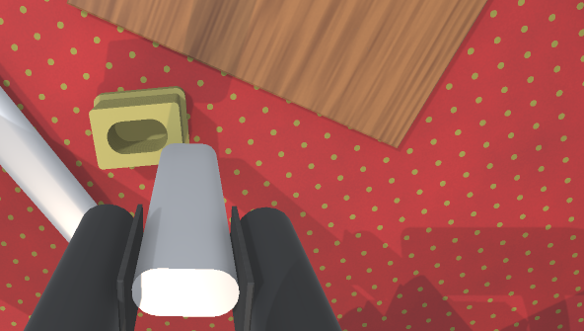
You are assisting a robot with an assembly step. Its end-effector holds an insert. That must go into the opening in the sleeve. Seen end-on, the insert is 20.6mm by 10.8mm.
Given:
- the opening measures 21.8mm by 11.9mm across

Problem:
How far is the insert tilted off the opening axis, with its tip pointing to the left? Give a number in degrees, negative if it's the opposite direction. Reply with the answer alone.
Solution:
0

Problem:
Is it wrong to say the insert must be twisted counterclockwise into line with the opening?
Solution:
No

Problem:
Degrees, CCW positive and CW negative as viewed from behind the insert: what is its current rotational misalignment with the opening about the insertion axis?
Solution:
-6°

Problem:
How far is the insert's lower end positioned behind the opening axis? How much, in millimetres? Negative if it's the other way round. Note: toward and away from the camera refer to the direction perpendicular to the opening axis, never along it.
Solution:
4

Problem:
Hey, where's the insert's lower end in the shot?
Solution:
(188,158)

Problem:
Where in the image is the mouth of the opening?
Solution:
(137,136)

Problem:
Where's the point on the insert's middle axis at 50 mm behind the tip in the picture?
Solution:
(187,213)

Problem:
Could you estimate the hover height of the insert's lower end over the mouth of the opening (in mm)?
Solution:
0 mm

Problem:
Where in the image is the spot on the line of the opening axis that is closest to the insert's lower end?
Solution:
(137,137)
